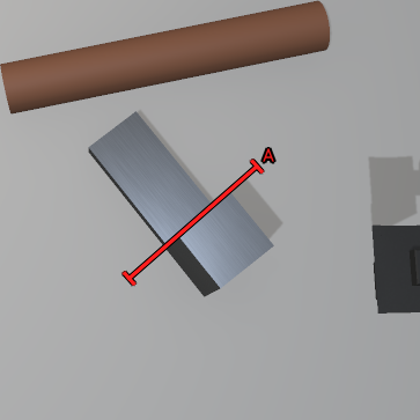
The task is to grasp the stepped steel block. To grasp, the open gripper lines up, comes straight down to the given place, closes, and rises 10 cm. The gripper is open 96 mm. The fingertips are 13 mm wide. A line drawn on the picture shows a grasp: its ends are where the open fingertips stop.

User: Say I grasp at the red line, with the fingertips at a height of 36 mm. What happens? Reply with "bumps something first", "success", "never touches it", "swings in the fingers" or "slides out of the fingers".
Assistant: success
